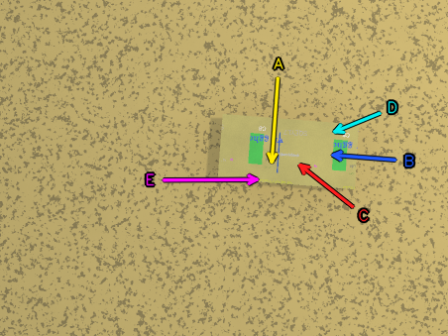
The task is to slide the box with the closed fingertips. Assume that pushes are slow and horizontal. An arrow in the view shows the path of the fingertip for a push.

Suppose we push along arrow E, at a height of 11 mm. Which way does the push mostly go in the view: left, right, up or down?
right

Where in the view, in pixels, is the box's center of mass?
(286, 152)

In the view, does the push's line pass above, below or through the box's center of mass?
Below it

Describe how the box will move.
It slides, and turns counterclockwise by about 15° (seen from above).
